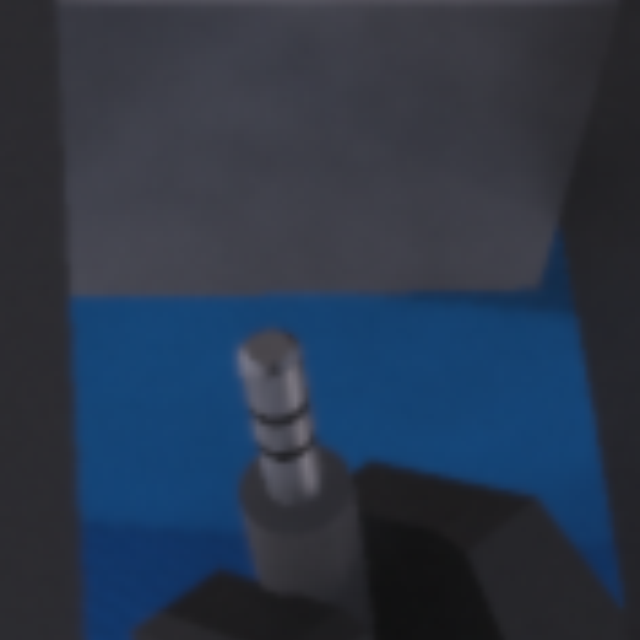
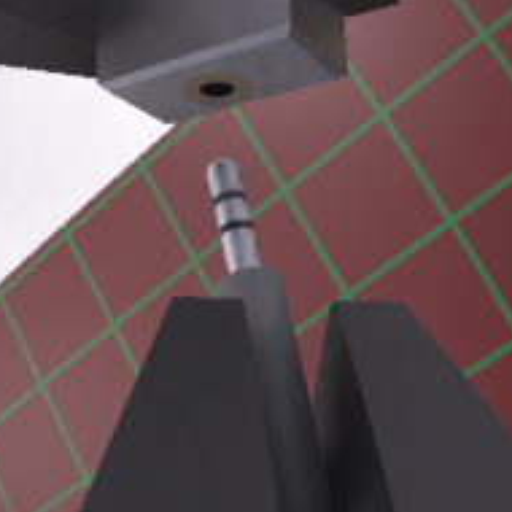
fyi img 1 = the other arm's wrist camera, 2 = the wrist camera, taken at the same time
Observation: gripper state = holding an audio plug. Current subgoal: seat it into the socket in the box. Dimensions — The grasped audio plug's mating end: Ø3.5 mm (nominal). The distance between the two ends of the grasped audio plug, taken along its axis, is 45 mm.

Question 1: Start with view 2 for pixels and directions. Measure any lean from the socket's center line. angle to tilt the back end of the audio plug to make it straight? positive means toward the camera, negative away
-8°

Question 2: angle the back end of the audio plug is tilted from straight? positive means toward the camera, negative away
+8°

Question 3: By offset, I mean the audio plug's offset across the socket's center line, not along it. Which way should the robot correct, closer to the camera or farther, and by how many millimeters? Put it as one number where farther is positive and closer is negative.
+3 mm

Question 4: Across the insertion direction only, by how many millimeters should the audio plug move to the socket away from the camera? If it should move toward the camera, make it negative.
+3 mm

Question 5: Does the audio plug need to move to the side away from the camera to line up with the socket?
Yes

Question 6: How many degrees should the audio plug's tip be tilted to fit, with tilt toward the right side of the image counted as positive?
10°
